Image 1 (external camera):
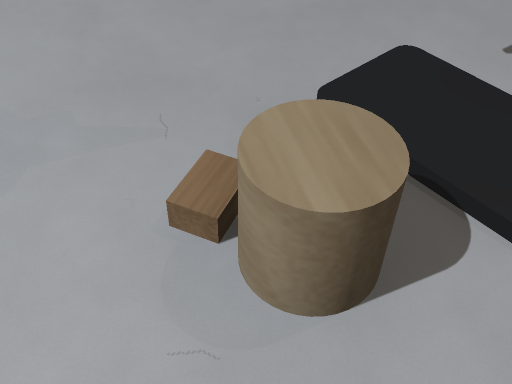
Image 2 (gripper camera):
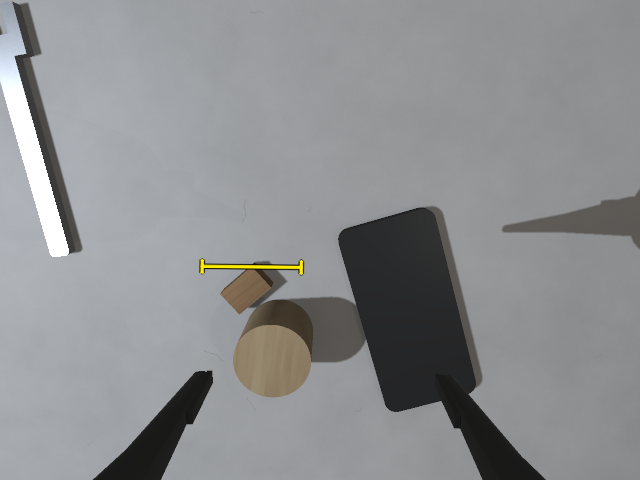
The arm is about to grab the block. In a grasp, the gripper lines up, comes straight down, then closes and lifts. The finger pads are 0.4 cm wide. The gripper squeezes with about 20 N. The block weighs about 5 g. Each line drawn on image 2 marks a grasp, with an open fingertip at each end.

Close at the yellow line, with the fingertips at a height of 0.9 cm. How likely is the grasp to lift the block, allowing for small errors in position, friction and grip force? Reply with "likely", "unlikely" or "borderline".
unlikely

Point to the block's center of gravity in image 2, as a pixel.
[247, 288]
